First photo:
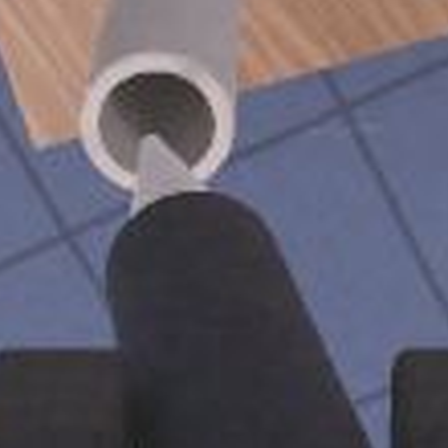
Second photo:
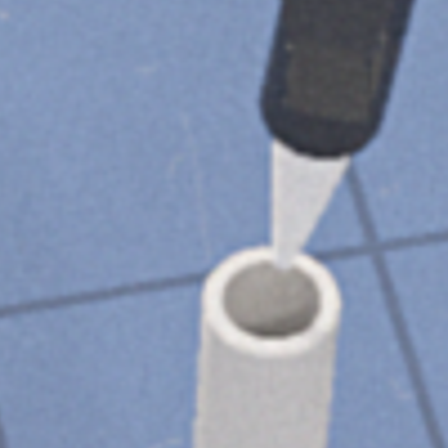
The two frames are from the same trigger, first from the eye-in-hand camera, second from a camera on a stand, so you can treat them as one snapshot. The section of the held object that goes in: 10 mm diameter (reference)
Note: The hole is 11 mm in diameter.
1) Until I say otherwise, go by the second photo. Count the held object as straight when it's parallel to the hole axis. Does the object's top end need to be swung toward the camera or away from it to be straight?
The top end needs to be swung away from the camera.
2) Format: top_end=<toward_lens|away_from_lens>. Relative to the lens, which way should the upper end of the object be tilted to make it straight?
top_end=away_from_lens
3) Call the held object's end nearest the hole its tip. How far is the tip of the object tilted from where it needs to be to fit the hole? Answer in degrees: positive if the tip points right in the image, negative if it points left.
-4°
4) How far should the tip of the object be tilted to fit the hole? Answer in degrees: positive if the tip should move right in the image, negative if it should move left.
+4°
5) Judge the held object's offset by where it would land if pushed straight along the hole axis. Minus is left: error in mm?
1 mm
